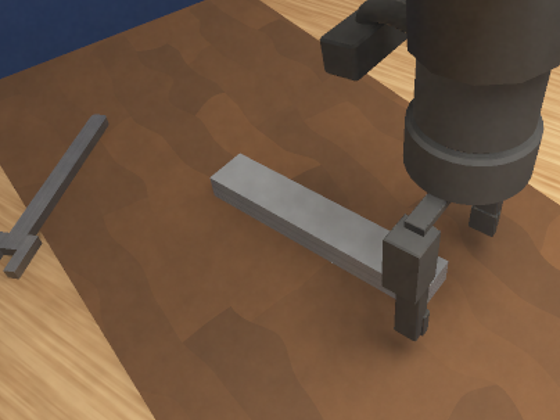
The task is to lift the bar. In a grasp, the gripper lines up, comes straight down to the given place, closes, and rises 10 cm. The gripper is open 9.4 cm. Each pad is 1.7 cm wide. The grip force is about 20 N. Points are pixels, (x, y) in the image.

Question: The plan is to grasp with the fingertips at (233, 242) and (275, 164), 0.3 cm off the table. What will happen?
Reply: It swings in the fingers, since they grip too far from its center of mass.
